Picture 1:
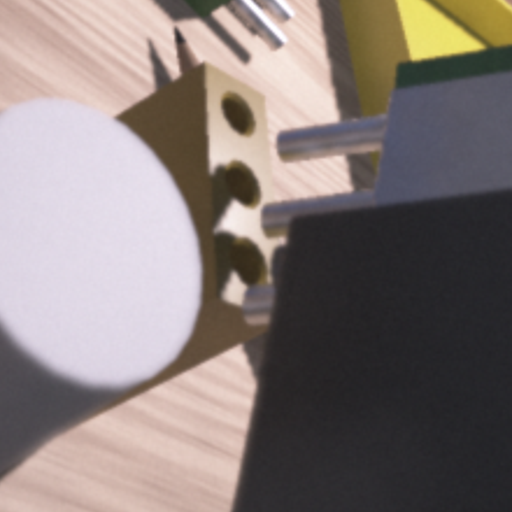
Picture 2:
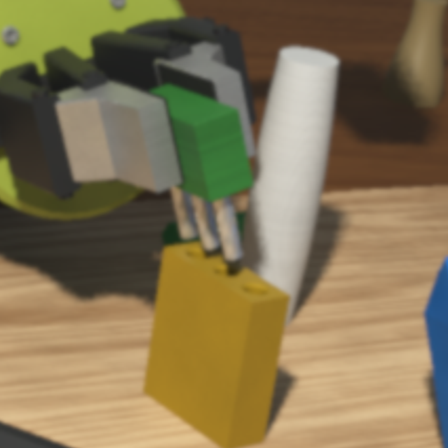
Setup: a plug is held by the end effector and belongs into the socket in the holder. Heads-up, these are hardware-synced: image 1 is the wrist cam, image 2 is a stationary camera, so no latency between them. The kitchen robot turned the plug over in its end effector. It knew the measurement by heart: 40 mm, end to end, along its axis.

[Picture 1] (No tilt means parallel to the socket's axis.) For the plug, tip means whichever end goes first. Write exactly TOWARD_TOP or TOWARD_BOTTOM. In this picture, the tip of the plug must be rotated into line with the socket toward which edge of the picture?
TOWARD_BOTTOM
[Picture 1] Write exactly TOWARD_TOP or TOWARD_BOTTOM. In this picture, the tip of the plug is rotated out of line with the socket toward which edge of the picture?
TOWARD_TOP
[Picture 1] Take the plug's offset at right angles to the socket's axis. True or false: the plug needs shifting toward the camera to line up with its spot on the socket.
False
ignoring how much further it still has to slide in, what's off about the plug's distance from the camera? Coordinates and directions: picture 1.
it's too close
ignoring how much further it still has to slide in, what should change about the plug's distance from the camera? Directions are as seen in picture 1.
make it farther
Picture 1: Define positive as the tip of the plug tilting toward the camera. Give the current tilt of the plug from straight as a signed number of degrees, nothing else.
5
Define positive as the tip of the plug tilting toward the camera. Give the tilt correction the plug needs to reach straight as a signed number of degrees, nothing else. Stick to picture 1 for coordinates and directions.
-5
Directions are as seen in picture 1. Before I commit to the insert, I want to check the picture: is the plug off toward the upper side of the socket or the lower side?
It's off toward the lower side in the picture.
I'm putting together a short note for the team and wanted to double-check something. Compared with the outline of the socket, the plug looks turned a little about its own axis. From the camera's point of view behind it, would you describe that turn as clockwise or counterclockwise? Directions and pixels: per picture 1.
Clockwise
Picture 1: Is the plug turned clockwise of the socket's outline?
Yes.
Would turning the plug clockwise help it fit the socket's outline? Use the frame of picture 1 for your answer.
No.
